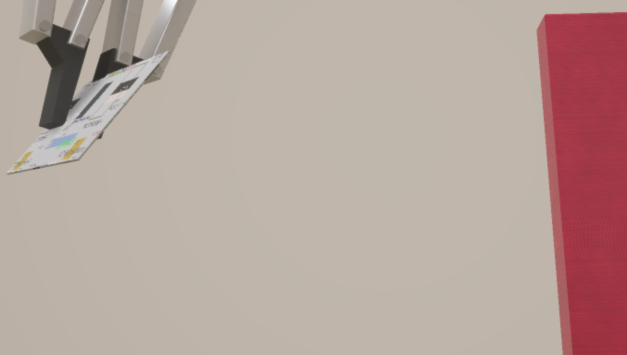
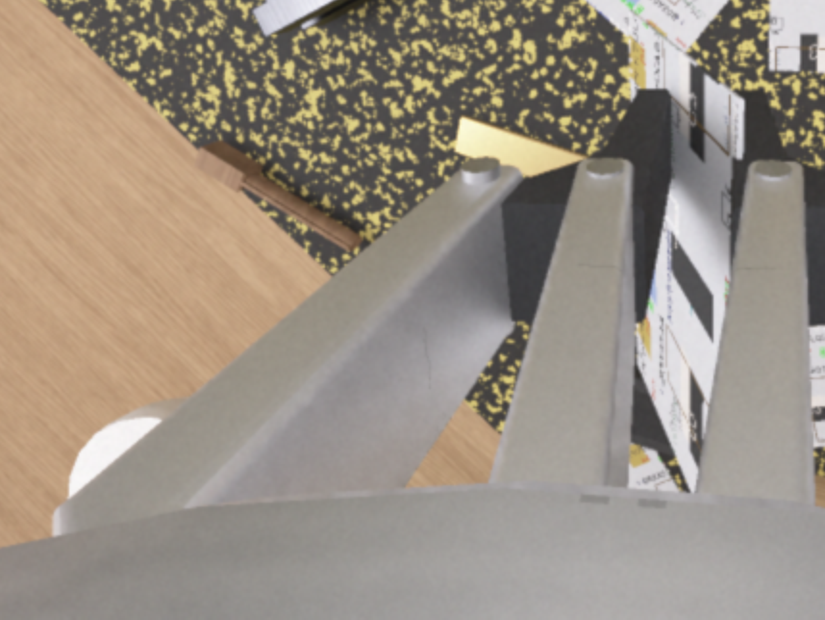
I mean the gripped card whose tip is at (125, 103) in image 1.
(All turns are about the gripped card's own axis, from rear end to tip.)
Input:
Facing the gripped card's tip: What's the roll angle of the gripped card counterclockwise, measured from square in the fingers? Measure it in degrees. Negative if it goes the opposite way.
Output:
-24
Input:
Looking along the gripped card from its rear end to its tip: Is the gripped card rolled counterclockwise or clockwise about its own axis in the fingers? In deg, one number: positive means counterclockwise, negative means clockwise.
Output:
24
